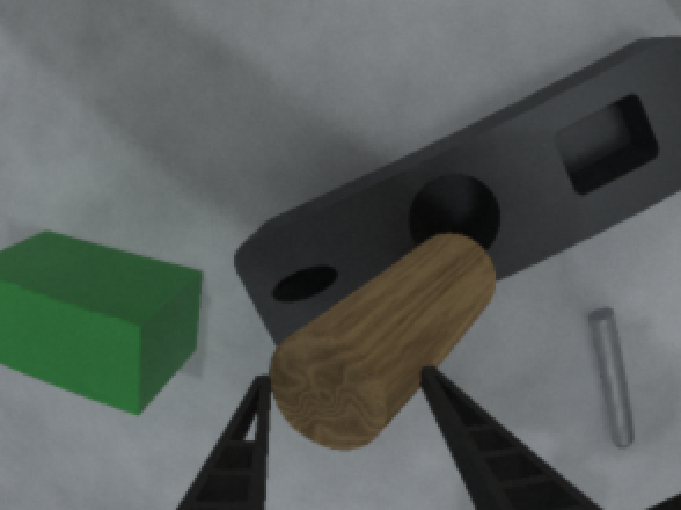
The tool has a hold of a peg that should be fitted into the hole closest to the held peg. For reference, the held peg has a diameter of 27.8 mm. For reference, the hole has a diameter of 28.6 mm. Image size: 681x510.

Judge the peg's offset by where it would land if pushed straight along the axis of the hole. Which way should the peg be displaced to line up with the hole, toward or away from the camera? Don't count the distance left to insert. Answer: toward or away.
toward
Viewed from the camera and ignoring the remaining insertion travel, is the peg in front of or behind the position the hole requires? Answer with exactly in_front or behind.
behind
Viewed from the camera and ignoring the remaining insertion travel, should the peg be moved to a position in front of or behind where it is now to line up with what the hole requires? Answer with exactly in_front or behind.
in_front
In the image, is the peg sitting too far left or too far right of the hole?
Left
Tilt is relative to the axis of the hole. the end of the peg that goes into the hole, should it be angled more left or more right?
left
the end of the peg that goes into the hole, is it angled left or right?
right
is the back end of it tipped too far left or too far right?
left
